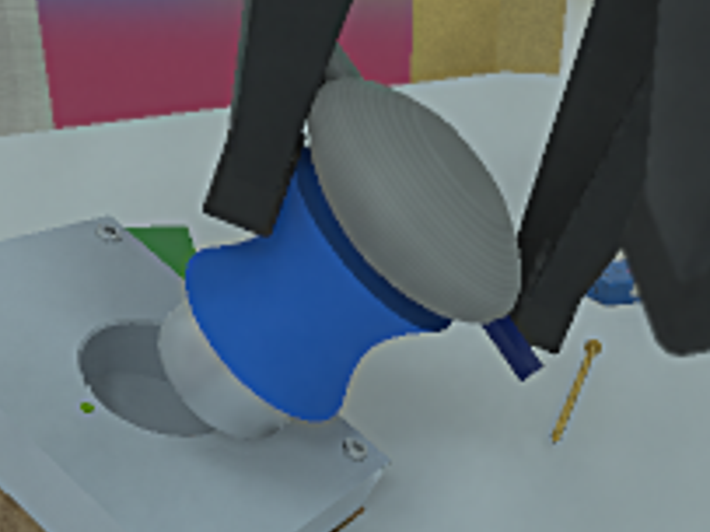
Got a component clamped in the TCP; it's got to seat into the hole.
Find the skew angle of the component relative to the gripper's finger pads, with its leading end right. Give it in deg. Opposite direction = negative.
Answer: -21

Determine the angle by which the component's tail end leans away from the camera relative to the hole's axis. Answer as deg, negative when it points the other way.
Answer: 3

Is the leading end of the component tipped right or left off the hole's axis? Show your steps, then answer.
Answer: Leading end at [219, 377]
50 mm back along its center line: [434, 188]
If it were straight, that would be at [333, 119]
The difference has a component of 123.0 px right
At about 7.0 px/mm, that's 123.0 / 7.0 = 17.6 mm
Its tail end leans asin(17.6 / 50) = 21° that way, so its leading end points left
=> left
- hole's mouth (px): [163, 374]
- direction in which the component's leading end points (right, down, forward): [-0.72, 0.51, 0.47]
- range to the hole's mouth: 16.3 cm
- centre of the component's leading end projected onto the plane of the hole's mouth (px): [210, 396]
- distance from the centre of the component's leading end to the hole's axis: 8.9 mm
